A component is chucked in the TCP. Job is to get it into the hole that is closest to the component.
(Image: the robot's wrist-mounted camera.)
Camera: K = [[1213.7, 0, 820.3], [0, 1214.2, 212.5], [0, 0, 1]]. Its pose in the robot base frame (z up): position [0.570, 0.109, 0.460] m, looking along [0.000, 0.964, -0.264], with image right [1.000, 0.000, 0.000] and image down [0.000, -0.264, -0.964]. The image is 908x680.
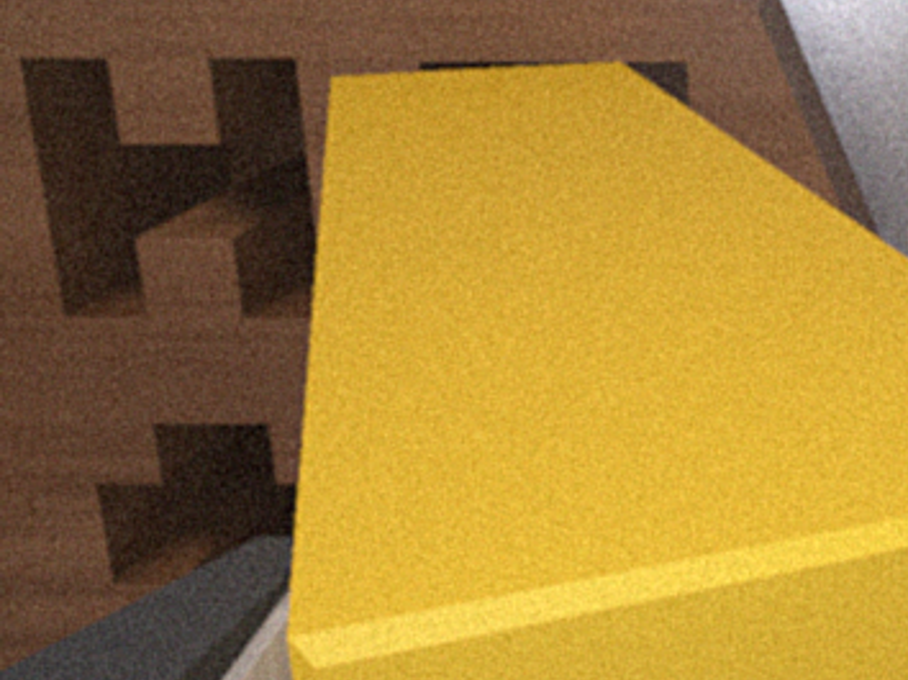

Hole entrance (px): [560, 191]
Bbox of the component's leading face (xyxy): [339, 67, 623, 339]
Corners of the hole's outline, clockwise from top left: [418, 61], [687, 61], [695, 315], [440, 315]
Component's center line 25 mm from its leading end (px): [511, 249]
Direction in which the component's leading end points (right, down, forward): [-0.35, -0.25, 0.90]
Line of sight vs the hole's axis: 19°
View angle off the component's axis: 15°
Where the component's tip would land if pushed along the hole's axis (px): [502, 190]
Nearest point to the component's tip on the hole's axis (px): [551, 203]
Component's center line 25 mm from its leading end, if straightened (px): [439, 252]
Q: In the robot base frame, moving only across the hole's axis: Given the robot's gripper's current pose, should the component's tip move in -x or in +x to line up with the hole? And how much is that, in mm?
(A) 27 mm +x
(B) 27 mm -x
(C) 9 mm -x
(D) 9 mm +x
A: D
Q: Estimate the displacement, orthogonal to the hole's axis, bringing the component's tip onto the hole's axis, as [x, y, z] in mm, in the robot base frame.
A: [9.0, 0.0, -0.1]
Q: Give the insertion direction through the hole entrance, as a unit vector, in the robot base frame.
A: [0.00, 1.00, 0.00]
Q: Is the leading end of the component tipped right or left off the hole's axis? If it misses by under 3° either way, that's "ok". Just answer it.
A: Left
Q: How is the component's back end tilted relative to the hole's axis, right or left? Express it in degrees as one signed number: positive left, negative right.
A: -21
